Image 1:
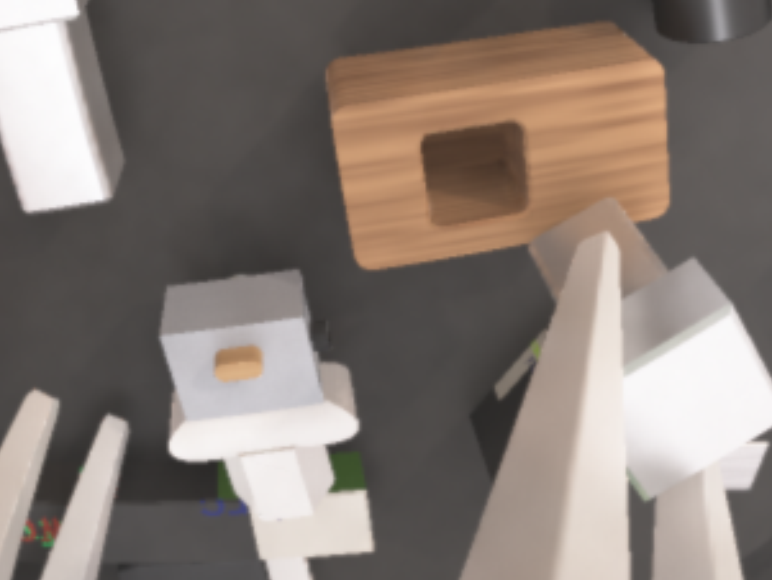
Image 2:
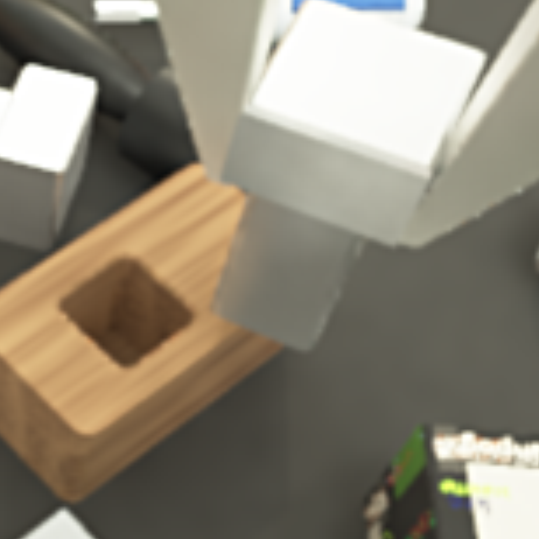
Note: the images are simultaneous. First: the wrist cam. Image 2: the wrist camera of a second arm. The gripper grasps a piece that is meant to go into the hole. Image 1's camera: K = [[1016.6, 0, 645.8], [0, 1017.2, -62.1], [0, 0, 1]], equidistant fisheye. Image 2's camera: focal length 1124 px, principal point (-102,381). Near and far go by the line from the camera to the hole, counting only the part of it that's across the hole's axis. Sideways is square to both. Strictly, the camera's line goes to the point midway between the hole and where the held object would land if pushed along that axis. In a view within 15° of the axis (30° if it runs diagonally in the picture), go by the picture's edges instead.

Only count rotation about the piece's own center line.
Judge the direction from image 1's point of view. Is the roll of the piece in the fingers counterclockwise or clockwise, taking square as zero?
clockwise
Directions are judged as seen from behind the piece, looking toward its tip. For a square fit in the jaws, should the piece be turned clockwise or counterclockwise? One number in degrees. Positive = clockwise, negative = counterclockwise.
-4
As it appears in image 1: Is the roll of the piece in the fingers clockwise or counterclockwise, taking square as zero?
clockwise
